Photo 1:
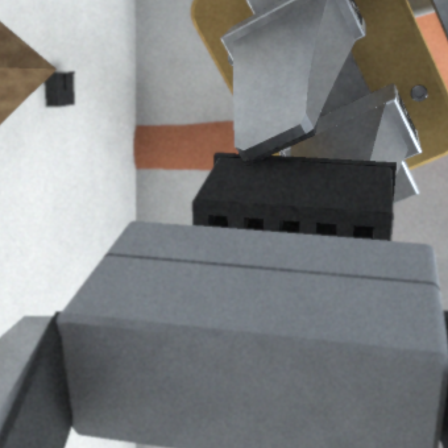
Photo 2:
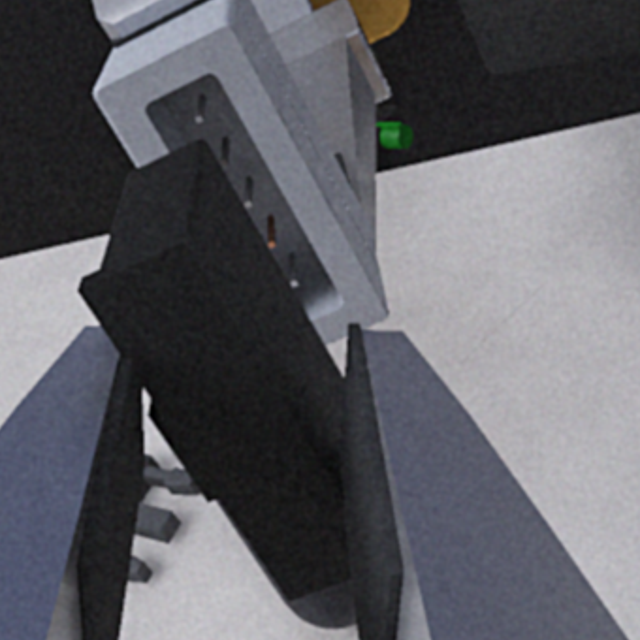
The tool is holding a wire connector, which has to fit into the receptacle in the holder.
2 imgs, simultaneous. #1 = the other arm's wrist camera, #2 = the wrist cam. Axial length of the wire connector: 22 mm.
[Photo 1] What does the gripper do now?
It's lined up and straight, so slide it straight in.

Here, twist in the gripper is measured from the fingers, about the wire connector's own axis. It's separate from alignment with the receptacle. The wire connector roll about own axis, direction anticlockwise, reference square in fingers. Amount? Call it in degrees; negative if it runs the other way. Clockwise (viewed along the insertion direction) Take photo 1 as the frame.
+28

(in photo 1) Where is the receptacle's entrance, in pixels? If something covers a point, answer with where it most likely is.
(274,286)

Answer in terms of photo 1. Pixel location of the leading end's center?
(289,229)

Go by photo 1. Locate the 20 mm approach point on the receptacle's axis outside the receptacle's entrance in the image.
(291,223)

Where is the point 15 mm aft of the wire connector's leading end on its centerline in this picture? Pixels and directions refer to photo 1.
(299,193)

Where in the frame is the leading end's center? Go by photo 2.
(246,290)

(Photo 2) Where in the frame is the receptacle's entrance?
(248,210)

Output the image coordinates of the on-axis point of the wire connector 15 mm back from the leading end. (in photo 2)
(243,383)

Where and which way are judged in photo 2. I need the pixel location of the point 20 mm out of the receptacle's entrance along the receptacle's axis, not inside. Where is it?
(245,303)

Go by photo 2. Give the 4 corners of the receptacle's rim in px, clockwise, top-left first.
(141,106), (213,69), (346,305), (278,335)

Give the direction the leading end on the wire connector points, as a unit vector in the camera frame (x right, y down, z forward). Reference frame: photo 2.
[0.02, -0.39, 0.92]

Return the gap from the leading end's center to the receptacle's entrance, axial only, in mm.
18

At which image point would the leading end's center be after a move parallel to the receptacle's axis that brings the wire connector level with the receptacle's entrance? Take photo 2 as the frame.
(248,210)

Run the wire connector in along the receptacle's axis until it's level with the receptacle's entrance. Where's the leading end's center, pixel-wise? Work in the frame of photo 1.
(273,286)
